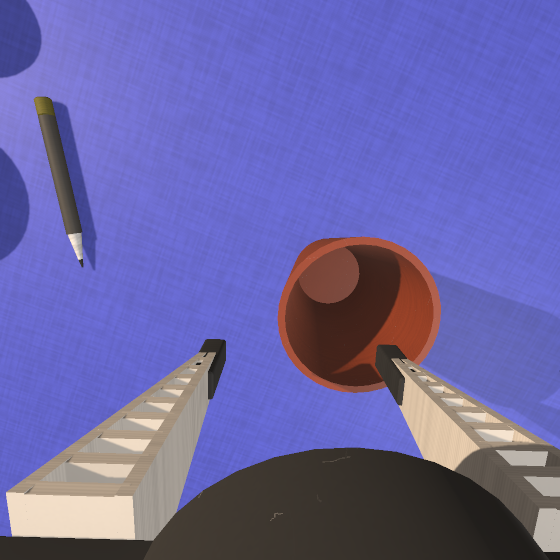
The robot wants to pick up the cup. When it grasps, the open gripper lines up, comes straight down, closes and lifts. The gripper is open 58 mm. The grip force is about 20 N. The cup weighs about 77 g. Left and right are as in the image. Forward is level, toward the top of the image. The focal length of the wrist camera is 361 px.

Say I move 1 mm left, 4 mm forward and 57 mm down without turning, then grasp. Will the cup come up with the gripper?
Yes.

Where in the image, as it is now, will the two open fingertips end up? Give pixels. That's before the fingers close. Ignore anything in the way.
(240, 301) and (347, 304)

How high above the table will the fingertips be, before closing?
87 mm

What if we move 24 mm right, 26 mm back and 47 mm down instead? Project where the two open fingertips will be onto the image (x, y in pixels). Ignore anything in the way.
(285, 361) and (394, 365)

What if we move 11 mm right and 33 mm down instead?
(258, 323) and (380, 327)

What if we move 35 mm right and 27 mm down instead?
(310, 327) and (436, 331)

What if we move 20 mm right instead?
(278, 350) and (428, 355)
